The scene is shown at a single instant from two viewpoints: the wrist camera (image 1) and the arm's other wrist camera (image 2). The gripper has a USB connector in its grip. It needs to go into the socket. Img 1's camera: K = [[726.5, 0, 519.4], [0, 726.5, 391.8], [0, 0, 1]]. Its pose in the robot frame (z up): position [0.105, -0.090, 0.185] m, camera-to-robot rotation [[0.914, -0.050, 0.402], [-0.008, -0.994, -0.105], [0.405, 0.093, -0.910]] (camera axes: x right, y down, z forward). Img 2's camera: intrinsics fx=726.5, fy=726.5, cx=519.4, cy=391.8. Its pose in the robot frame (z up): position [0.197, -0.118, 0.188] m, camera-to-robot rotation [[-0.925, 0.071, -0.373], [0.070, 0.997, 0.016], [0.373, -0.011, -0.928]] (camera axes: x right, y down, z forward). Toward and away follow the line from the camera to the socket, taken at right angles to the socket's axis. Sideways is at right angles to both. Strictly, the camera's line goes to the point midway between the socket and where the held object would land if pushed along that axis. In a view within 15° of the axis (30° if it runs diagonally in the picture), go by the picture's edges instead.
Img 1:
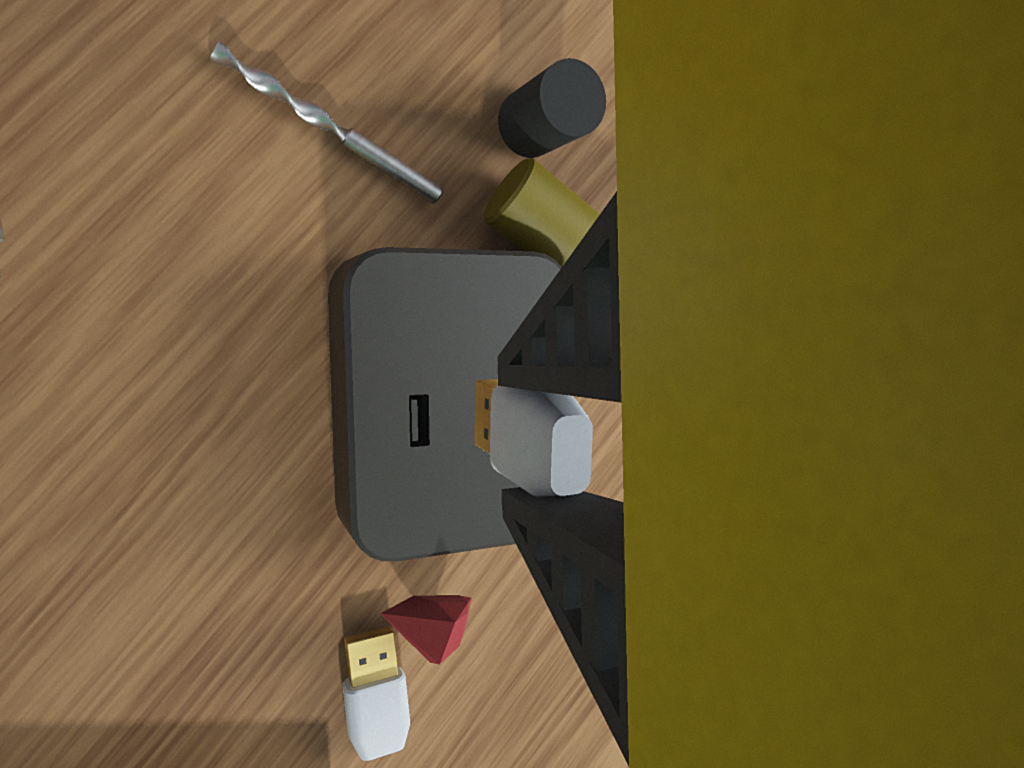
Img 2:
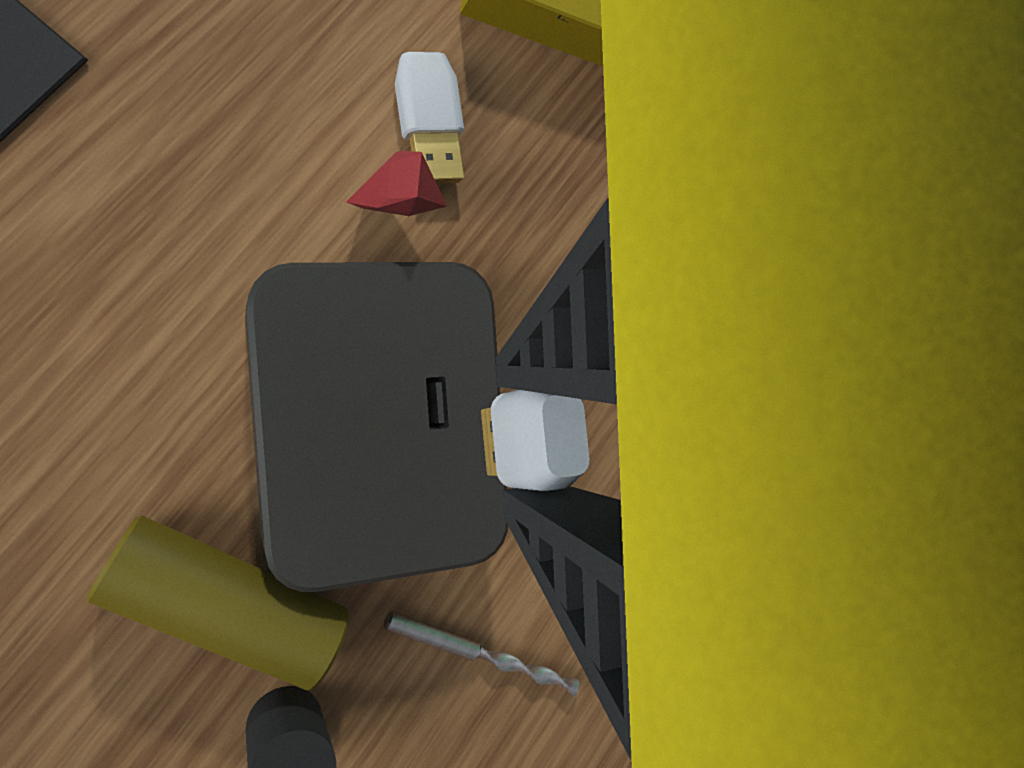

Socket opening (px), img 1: [419, 420]
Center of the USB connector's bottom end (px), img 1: [485, 411]
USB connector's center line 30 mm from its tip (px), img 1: [565, 452]
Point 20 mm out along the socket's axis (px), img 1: [446, 433]
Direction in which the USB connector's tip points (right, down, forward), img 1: [-0.42, -0.17, 0.89]
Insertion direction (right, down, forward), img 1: [-0.40, -0.09, 0.91]
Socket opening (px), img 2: [437, 402]
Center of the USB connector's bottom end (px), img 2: [495, 441]
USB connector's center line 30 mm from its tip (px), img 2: [560, 435]
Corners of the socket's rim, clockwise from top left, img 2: [425, 377], [445, 376], [449, 428], [429, 429]
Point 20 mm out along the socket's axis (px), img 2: [462, 403]
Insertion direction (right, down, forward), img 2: [-0.37, 0.01, 0.93]
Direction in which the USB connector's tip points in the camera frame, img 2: [-0.35, 0.09, 0.93]
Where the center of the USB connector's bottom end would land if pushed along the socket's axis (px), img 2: [435, 432]
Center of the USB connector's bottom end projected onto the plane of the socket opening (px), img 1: [422, 391]

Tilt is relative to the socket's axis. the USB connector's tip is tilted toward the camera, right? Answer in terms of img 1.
yes

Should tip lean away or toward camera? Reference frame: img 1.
away

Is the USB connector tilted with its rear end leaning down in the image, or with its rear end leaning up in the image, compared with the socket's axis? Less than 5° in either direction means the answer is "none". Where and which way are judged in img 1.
none

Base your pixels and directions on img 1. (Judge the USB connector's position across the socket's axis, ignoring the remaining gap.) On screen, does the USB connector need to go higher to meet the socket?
No

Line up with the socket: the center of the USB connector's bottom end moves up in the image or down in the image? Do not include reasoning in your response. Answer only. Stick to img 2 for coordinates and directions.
Up
